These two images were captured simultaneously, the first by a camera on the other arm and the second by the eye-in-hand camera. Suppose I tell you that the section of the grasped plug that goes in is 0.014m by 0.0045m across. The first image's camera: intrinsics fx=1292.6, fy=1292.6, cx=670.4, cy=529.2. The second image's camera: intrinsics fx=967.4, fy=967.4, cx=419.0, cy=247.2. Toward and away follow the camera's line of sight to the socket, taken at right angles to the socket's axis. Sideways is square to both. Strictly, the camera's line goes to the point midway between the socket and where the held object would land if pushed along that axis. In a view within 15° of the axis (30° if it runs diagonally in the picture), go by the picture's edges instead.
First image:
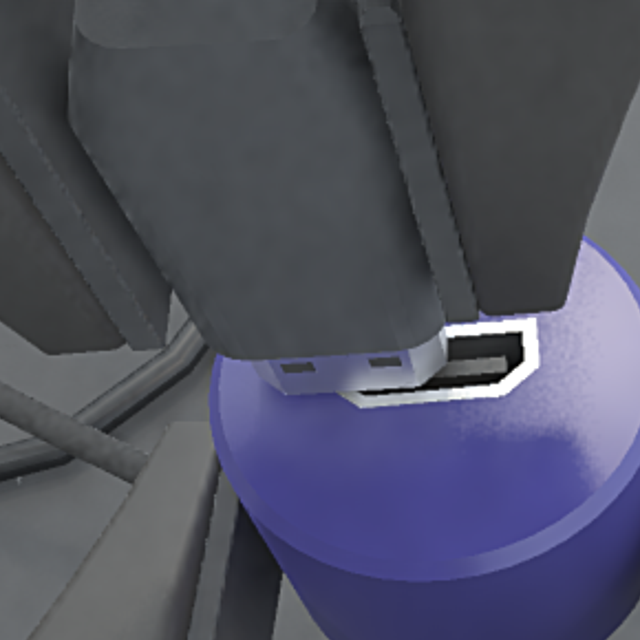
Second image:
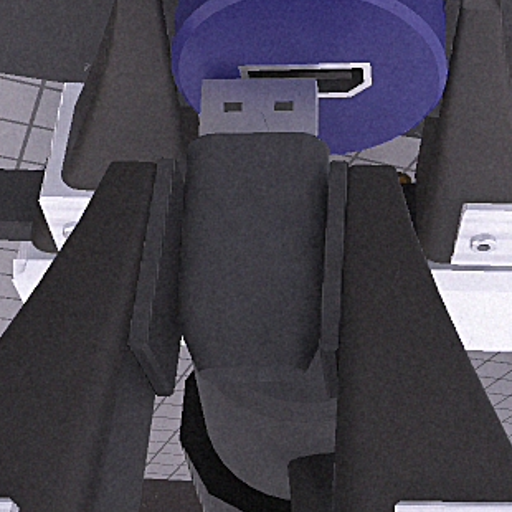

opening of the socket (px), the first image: (431,364)
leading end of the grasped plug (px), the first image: (353,365)
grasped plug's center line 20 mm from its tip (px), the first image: (287,207)
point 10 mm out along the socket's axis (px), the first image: (408,282)
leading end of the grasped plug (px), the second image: (261,86)
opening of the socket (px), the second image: (307,81)
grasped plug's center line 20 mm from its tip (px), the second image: (256,231)
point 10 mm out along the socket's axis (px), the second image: (305,146)
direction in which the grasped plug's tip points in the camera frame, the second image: [-0.04, -0.92, 0.39]
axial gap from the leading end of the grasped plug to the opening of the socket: 1 mm
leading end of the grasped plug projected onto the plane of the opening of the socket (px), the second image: (261,82)
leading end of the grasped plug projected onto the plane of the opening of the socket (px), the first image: (355,370)
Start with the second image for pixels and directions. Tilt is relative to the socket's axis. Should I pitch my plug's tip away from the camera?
Yes.
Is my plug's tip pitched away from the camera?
No.
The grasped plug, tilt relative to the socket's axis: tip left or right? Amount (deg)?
1° left
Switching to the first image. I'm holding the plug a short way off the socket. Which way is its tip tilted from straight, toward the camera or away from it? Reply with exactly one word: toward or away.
away
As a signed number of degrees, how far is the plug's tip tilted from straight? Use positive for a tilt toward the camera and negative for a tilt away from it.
-5°
